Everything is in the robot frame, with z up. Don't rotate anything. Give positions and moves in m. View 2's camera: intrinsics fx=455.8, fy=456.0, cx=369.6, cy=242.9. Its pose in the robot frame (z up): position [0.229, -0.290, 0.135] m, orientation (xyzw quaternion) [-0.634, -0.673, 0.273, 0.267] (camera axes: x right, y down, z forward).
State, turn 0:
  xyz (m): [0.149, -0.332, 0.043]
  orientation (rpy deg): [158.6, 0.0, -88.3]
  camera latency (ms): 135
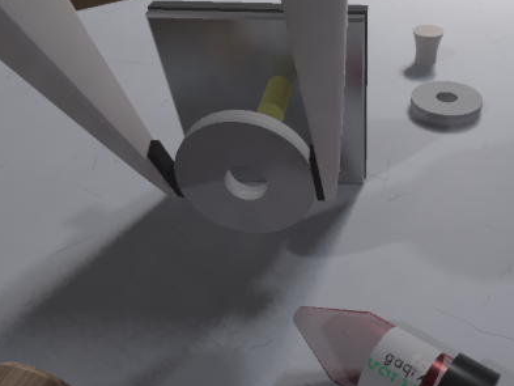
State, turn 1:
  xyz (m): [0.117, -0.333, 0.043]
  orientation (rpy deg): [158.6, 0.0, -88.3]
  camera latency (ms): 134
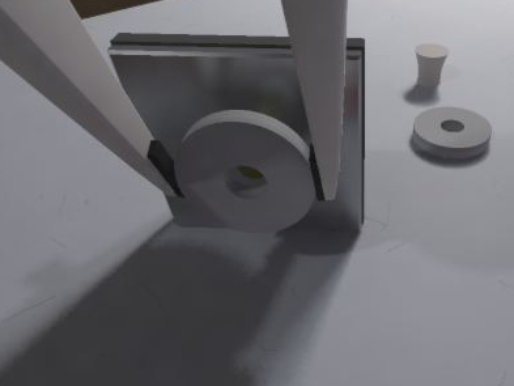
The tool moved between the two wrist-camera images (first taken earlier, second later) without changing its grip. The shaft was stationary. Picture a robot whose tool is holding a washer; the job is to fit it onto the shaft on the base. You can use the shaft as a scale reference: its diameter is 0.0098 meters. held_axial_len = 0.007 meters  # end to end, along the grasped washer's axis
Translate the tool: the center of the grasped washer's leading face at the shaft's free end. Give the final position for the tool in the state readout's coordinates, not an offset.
[0.114, -0.333, 0.042]
